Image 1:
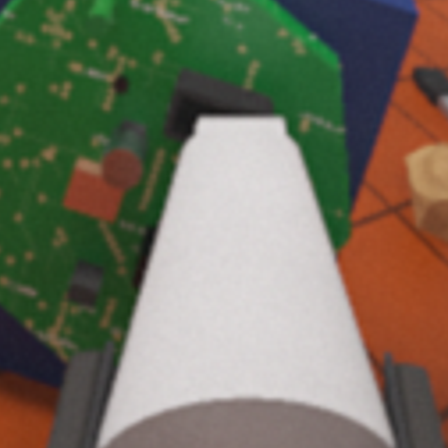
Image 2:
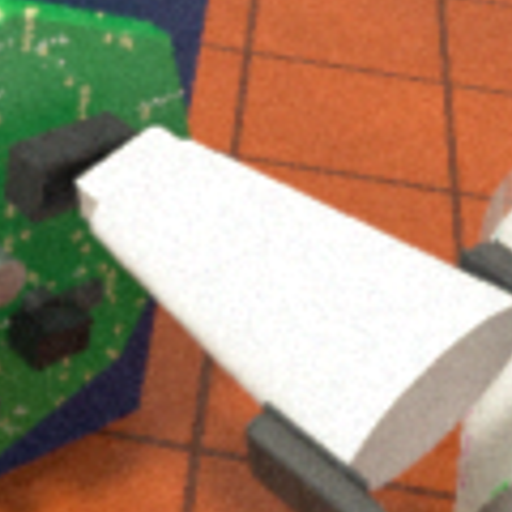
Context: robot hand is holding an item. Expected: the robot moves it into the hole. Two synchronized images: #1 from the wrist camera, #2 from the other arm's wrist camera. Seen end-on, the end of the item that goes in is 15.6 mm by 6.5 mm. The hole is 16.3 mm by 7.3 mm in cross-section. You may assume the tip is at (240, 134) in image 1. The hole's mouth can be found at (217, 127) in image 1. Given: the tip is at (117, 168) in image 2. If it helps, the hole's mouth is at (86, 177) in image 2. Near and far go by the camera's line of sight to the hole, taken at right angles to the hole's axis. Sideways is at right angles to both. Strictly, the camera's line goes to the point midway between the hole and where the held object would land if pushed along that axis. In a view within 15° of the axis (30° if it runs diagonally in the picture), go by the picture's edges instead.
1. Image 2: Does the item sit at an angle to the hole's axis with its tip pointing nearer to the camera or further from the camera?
nearer

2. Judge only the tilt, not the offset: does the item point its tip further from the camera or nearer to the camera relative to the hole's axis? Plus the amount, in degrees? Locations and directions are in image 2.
nearer, 3.1°

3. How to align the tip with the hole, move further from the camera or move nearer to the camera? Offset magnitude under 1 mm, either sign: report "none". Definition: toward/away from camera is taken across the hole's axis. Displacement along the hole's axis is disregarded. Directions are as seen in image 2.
nearer

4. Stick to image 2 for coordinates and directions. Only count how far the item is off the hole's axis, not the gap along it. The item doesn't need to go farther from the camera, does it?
No, it doesn't.

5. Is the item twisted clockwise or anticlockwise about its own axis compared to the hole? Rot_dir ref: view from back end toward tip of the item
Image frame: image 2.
anticlockwise

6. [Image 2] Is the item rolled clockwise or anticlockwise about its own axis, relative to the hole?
anticlockwise

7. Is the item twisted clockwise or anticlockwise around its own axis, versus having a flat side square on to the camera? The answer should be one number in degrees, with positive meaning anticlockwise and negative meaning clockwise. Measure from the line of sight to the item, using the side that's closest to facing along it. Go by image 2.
-31.0
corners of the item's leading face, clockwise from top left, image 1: (200, 118), (280, 119), (279, 151), (200, 150)
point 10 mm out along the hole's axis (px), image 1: (214, 162)
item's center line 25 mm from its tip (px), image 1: (242, 242)
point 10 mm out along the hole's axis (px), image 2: (131, 212)
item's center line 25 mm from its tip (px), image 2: (242, 258)
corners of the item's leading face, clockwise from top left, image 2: (77, 181), (152, 126), (155, 156), (81, 211)
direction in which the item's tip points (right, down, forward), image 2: [-0.64, -0.50, 0.58]
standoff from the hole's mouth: 1.7 mm
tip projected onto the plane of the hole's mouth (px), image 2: (109, 163)
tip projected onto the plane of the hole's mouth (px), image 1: (240, 129)
